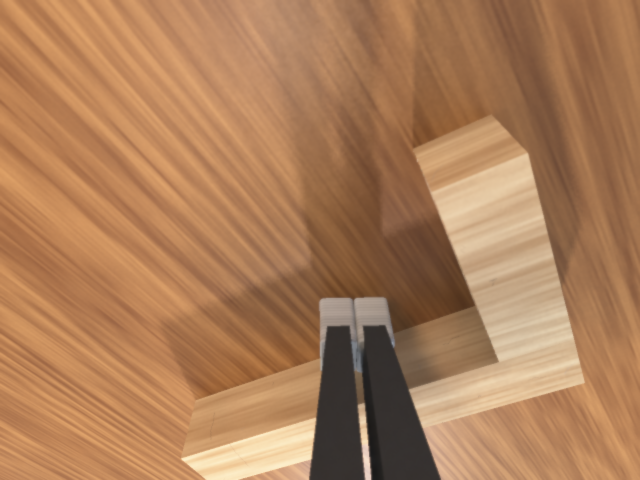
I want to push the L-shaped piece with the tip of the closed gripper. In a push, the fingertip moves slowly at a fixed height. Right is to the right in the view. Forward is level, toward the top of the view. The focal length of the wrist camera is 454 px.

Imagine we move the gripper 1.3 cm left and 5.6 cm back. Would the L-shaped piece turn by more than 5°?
Yes

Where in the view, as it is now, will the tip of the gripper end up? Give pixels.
[312, 419]

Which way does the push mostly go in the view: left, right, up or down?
down

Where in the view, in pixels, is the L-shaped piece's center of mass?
[399, 353]

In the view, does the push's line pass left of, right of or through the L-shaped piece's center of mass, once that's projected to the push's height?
Left of it
